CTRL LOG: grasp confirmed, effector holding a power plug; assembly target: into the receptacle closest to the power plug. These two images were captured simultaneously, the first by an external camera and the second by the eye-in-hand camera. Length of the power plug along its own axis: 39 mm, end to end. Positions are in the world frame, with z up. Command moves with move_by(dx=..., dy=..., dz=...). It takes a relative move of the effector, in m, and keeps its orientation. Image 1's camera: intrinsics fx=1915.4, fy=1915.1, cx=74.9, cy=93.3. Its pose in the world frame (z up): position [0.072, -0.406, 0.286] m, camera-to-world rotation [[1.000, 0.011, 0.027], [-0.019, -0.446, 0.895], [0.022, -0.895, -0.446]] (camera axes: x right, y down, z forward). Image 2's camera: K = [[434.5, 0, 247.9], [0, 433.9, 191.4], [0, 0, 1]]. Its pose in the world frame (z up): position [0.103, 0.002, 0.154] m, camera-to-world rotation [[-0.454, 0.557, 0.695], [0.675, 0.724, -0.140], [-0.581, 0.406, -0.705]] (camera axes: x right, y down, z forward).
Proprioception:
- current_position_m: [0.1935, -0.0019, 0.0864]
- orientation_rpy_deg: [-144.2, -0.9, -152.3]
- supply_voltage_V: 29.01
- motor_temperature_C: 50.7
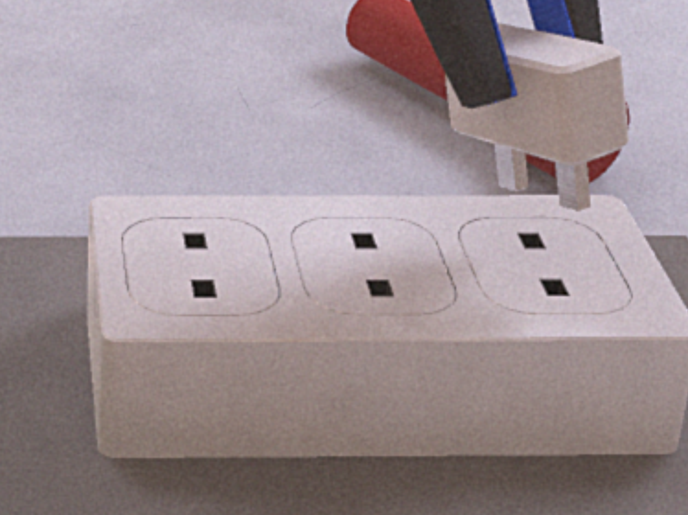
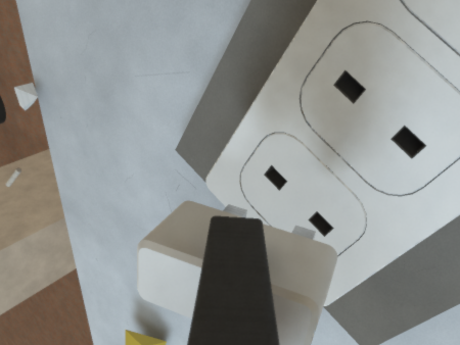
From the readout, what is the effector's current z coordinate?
0.0864 m

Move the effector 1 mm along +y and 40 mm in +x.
move_by(dx=0.0400, dy=0.0010, dz=0.0000)

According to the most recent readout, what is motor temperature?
50.7 C

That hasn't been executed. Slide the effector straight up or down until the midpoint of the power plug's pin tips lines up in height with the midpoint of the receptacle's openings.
move_by(dx=0.0000, dy=0.0000, dz=-0.0188)
